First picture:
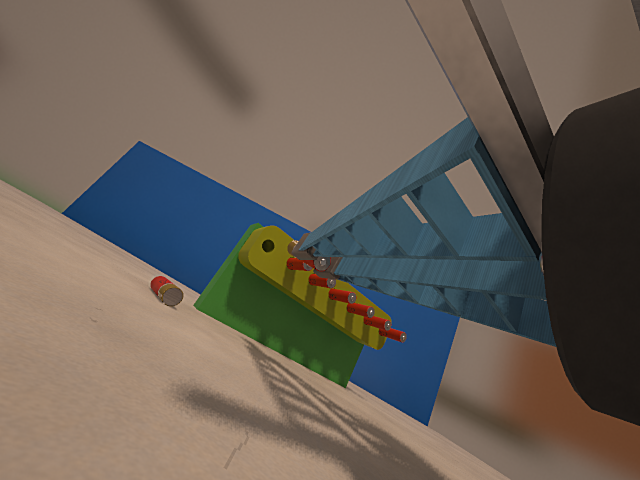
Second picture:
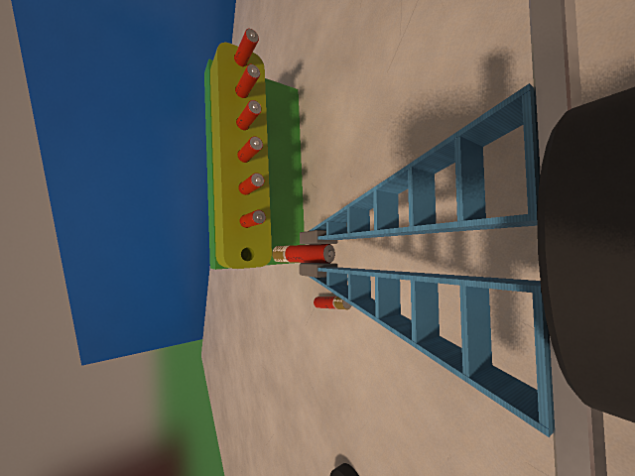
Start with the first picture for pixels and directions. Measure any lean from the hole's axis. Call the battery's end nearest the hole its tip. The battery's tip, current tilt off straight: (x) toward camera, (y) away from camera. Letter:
y
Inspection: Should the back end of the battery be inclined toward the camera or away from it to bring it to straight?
The back end should be inclined 9° away from the camera.
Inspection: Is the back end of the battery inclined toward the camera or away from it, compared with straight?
The back end is inclined 9° toward the camera.
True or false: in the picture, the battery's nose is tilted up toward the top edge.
True
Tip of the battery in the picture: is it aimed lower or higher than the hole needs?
higher
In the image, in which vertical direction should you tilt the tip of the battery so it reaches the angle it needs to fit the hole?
Down
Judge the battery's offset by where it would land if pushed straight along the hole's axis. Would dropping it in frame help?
No
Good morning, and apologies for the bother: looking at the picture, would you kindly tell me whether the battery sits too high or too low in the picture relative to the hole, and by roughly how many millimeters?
Too low, by 2.8 mm
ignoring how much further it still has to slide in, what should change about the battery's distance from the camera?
make it farther
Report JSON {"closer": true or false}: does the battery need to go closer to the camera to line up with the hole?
{"closer": false}
